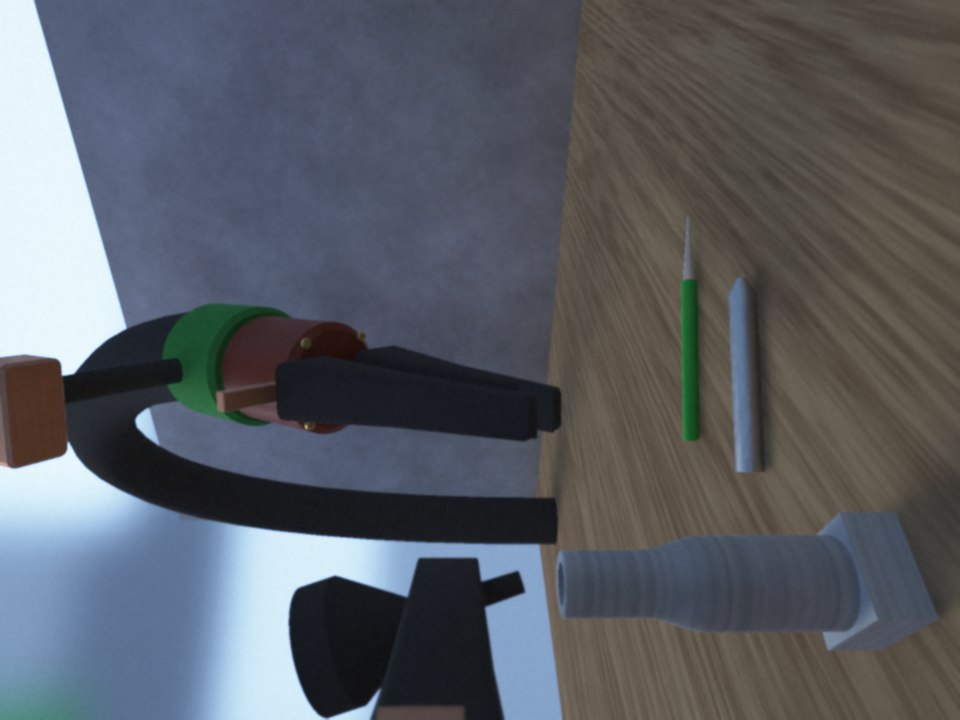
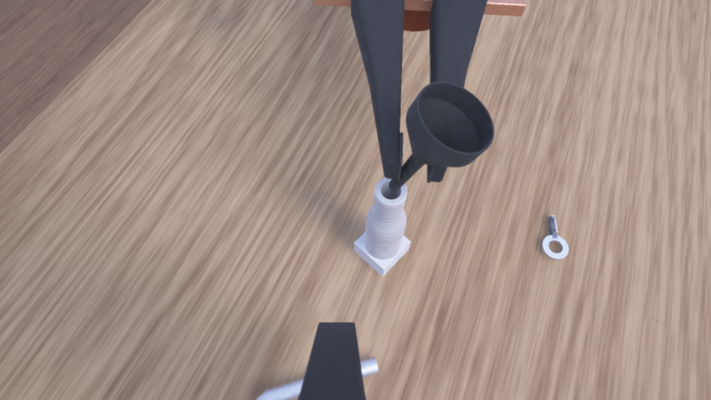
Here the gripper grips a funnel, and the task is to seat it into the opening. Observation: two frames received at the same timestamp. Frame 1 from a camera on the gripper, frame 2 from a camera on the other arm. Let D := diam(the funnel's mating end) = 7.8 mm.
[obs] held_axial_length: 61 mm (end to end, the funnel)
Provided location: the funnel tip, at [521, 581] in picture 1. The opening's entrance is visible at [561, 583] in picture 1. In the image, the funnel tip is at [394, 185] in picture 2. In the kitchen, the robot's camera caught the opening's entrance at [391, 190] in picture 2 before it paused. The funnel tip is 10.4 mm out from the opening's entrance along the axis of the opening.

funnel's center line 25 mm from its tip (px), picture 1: [436, 609]
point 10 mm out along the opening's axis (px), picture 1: [524, 584]
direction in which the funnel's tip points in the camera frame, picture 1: [0.95, -0.32, -0.03]
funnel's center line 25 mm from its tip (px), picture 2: [416, 161]
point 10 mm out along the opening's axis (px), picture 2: [392, 181]
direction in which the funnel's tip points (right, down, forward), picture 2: [-0.34, 0.43, 0.84]
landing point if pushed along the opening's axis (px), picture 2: [392, 195]
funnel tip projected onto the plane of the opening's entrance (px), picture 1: [559, 581]

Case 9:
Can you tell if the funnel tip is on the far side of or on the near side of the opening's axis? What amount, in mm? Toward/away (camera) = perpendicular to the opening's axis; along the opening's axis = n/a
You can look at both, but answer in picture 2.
3 mm to the near side

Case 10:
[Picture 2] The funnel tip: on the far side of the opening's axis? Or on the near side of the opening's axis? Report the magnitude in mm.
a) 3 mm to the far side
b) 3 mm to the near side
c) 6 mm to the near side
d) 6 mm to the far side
b

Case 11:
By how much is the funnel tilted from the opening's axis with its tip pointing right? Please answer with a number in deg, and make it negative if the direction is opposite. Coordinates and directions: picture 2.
-19

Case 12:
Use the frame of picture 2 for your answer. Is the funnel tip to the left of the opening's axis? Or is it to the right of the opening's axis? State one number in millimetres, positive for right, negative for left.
1

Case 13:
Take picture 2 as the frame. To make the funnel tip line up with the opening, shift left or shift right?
left
